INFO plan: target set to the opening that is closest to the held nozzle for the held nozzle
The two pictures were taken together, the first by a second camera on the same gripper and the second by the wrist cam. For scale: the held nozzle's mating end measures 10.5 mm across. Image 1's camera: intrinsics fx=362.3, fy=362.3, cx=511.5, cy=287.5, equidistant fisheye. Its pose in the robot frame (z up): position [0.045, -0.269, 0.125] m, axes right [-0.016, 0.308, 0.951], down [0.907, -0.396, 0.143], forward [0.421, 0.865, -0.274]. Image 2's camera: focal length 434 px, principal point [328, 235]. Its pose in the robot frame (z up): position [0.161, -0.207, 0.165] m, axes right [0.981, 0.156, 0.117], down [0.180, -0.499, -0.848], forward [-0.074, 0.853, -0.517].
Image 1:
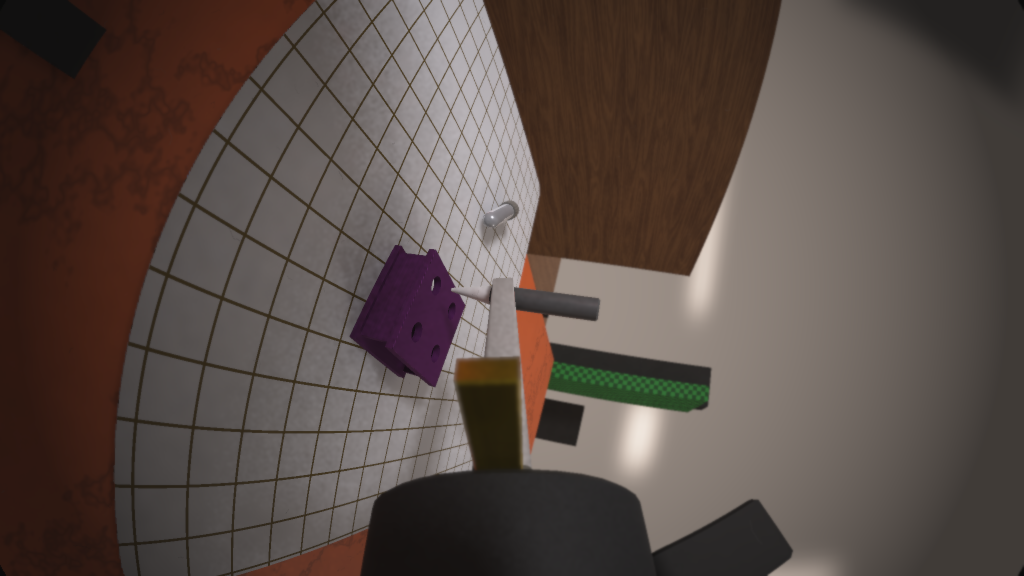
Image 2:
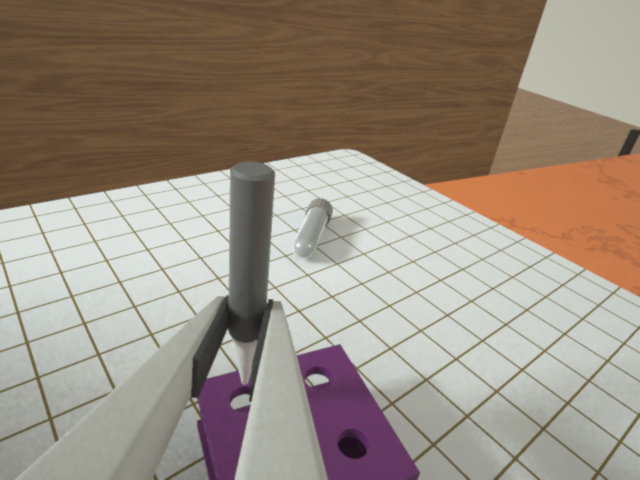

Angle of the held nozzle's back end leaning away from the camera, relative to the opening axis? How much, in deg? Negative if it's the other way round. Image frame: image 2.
2

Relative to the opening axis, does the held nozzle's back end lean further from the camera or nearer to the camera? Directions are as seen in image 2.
Further

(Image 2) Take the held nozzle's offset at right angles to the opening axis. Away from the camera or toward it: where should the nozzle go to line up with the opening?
Away from it

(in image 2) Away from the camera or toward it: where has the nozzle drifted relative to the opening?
Toward it
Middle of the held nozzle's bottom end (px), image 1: [451, 289]
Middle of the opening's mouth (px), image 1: [436, 285]
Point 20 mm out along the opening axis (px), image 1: [468, 291]
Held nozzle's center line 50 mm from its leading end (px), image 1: [540, 302]
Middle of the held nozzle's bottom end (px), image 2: [244, 382]
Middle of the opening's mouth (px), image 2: [244, 398]
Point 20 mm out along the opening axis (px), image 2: [246, 360]
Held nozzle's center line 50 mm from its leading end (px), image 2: [249, 264]
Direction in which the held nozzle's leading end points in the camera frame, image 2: [-0.12, 0.87, 0.49]
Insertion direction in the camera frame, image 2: [-0.12, 0.85, 0.52]
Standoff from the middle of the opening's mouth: 10.5 mm
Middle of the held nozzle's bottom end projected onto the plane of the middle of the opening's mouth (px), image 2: [244, 401]
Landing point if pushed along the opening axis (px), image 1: [435, 287]

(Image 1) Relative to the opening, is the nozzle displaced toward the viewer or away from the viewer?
Toward the viewer

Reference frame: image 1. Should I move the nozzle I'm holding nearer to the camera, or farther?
I should move it farther.
